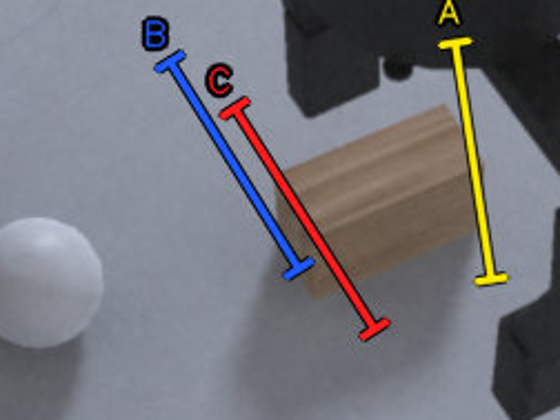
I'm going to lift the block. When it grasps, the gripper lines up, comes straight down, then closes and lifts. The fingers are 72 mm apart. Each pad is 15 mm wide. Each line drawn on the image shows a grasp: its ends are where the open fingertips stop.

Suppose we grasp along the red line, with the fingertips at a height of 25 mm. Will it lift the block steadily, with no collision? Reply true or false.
true
